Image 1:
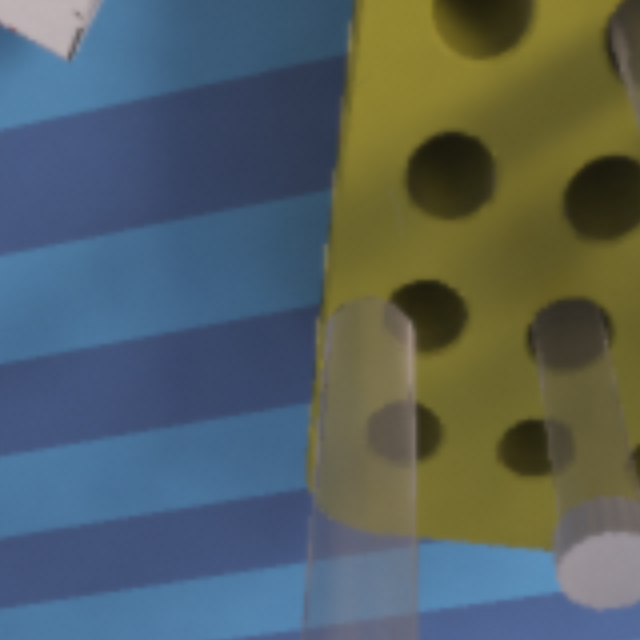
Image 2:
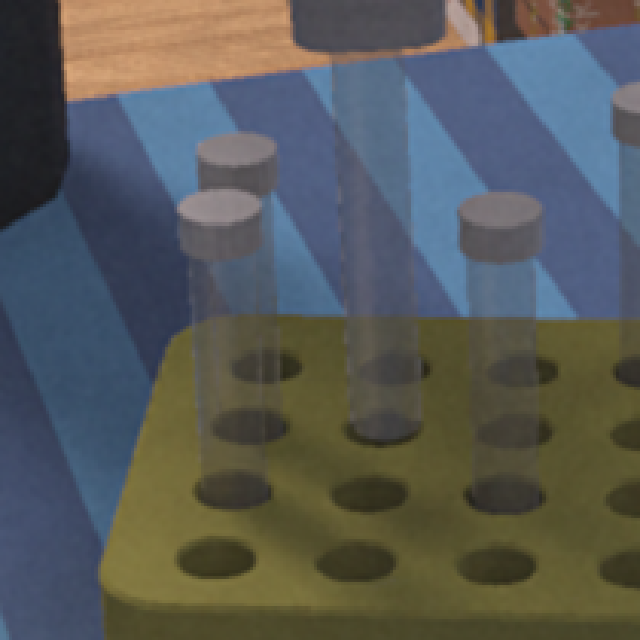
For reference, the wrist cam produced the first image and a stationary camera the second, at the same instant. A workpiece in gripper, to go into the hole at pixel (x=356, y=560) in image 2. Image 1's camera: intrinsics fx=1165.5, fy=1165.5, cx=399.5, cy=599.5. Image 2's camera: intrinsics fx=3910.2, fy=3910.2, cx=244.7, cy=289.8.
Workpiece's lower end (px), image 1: (369, 331)
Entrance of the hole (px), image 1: (451, 179)
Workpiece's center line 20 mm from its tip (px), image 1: (366, 438)
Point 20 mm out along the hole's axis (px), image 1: (456, 259)
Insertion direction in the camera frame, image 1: [0.00, -0.72, 0.70]
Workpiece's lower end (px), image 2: (386, 424)
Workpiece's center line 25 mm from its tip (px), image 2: (378, 266)
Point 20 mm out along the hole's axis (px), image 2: (352, 441)
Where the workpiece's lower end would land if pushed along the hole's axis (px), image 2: (391, 593)
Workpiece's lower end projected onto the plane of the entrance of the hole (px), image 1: (373, 213)
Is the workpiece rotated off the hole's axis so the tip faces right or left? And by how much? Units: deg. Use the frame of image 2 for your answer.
1 degree right
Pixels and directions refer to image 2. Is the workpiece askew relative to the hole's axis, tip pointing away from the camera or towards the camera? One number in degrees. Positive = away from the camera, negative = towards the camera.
0
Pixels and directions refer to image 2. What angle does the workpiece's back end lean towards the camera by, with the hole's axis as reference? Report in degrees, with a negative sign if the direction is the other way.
0
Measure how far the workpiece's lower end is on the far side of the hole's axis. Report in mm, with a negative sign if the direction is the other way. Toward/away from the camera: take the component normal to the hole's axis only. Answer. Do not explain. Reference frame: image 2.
-9.9
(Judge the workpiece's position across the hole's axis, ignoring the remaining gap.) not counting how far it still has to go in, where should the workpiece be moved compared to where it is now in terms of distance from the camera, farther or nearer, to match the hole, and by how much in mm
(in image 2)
farther, 9.9 mm
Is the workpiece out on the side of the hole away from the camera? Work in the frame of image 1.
Yes
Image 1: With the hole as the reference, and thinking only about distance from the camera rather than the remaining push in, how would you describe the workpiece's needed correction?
Closer to the camera
